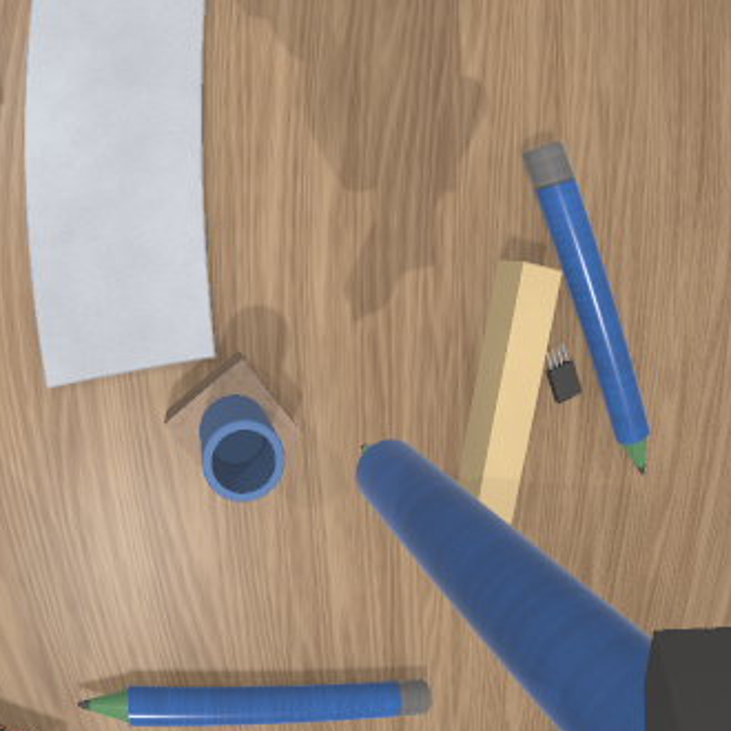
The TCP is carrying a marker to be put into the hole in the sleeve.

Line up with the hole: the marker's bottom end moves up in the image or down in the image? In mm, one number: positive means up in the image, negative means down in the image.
-0.2
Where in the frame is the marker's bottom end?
(363, 447)
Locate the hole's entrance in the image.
(243, 462)
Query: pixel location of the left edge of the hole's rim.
(211, 467)
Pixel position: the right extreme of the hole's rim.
(276, 456)
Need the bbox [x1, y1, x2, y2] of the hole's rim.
[211, 429, 276, 493]
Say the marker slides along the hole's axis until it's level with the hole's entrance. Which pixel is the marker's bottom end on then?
(358, 442)
